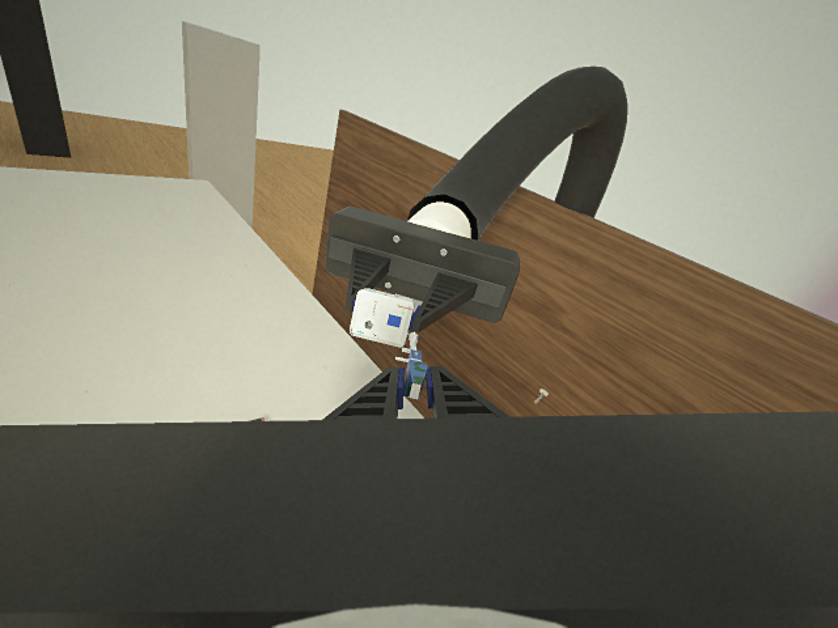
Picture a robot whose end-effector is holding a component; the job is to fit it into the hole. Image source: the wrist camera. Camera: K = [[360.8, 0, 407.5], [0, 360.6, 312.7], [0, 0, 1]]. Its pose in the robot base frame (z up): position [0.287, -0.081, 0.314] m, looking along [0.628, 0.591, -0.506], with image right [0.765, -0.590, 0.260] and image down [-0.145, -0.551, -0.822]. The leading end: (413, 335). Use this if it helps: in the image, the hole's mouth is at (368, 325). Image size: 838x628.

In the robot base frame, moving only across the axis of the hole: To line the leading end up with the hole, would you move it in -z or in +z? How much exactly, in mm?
-z, 2.2 mm
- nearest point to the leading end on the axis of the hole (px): (368, 325)
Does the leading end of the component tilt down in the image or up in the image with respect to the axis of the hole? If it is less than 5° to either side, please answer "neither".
neither
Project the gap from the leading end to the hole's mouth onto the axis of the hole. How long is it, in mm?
Unclear from nearly end-on: probably 0 to 14 mm. A side view would help.
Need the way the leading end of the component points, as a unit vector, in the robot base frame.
[0.65, 0.68, -0.35]
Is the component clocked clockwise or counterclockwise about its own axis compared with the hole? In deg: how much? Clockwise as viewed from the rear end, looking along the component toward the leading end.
Hard to tell from this view: somewhere between 21° clockwise and 18° counterclockwise. A closer look or another angle would help.
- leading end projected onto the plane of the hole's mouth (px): (413, 335)
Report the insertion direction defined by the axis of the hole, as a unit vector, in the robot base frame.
[0.70, 0.62, -0.37]
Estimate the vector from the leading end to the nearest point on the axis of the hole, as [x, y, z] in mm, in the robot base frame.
[-16.4, 17.3, -2.2]
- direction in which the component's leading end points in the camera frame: [0.01, -0.18, 0.98]
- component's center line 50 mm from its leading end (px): (414, 366)
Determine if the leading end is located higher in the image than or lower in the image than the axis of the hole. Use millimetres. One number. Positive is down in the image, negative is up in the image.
+5.2
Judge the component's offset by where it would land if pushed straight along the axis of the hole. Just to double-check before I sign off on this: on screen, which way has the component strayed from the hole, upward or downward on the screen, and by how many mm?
Downward, 5.2 mm
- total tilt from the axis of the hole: 5°
